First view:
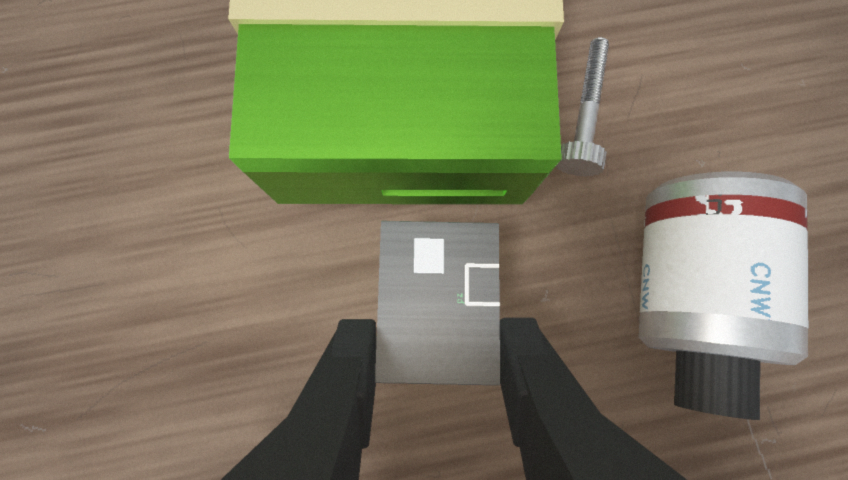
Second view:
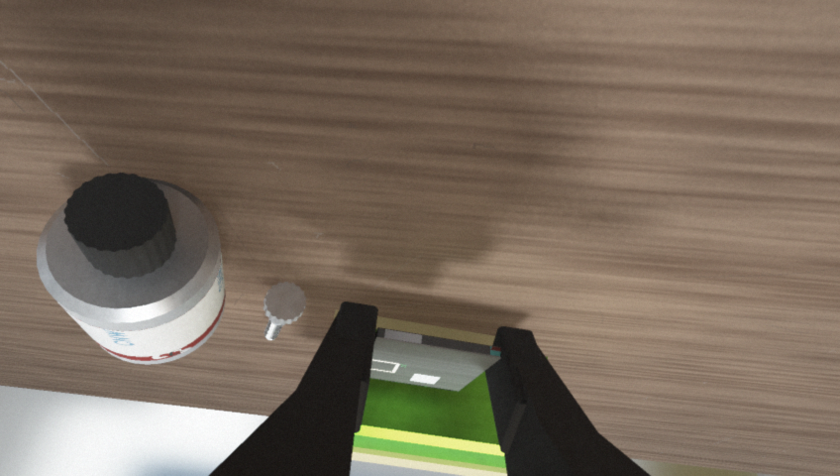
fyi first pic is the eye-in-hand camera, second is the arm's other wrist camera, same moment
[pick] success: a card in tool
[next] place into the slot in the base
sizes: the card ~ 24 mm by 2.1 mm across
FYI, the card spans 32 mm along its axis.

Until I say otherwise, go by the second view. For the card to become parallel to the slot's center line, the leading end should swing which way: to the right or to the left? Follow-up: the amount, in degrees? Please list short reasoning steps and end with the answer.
Leading end at [411, 379]
30 mm back along its center line: [437, 345]
If it were straight, that would be at [434, 344]
The difference has a component of 3.2 px to the right
At about 5.13 px/mm, that's 3.2 / 5.13 = 0.6 mm
Its back end leans asin(0.6 / 30) = 1° that way, so its leading end points to the left
So: right, 1 deg
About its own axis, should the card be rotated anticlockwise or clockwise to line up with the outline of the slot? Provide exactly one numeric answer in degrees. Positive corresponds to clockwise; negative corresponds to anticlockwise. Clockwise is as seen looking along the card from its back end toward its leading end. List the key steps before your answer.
Across its leading end, its midline runs from [362, 372] to [458, 386]
Matched to the slot, that would run from [362, 371] to [458, 387]
So it's rolled about 1° anticlockwise
So: 1
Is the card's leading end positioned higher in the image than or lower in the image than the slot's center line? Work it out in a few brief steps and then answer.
Leading end at [411, 379], slot at [404, 374]
Gap along the axis ≈ 7.1 mm
Pushed straight in, it lands at [406, 386]
Its miss has a component of 11.5 px toward the bottom of the picture
Scale that way ≈ 3.94 px/mm
Offset = 11.5 / 3.94 = 2.9 mm
So: lower
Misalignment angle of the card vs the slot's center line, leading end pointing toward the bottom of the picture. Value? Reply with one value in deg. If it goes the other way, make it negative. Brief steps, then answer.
Leading end at [411, 379]
30 mm back along its center line: [437, 345]
If it were straight, that would be at [434, 344]
The difference has a component of 0.8 px toward the bottom of the picture
At about 5.14 px/mm, that's 0.8 / 5.14 = 0.2 mm
Its back end leans asin(0.2 / 30) = 0° that way
So: 0
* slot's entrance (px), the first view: [443, 193]
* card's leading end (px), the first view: [439, 222]
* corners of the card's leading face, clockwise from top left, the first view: [381, 220], [498, 222], [497, 225], [381, 222]
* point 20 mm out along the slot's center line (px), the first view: [444, 286]
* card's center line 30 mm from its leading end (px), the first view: [437, 373]
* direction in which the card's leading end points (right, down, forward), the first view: [0.02, -0.98, 0.18]
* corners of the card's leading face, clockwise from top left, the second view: [363, 368], [458, 382], [458, 391], [361, 376]
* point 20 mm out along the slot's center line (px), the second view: [416, 353]
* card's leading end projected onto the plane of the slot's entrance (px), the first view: [439, 189]
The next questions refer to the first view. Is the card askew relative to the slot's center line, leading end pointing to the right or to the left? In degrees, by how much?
right, 1 deg
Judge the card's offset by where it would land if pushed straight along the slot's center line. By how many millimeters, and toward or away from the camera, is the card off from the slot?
2.9 mm toward the camera.
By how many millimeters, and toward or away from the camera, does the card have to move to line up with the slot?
2.9 mm away from the camera.
